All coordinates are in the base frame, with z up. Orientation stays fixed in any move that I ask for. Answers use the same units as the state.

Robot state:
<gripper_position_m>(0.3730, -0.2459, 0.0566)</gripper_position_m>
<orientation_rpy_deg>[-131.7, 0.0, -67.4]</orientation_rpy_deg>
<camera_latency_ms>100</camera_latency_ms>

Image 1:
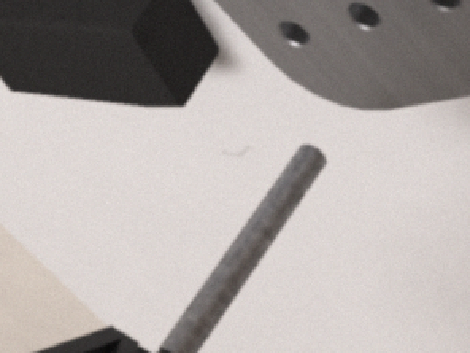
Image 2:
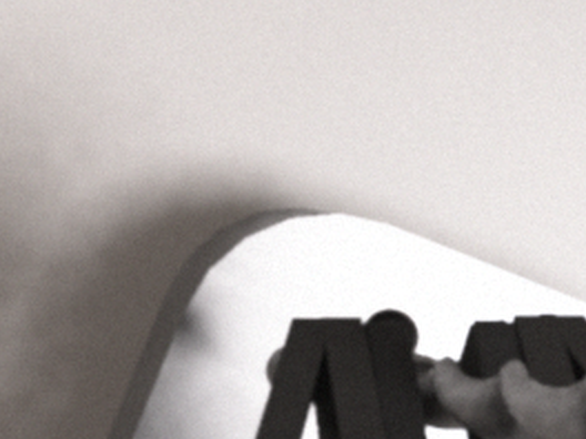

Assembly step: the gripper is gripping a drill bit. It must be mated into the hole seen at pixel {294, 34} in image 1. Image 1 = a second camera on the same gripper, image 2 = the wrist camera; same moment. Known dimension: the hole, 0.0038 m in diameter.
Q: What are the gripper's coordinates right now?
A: (0.3730, -0.2459, 0.0566)
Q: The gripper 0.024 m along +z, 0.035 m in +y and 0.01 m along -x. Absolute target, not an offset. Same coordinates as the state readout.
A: (0.3630, -0.2109, 0.0806)
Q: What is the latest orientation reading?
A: [-131.7, 0.0, -67.4]
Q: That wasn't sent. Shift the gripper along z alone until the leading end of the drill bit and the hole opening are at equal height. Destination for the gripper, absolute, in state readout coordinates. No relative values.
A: (0.3730, -0.2459, 0.0450)
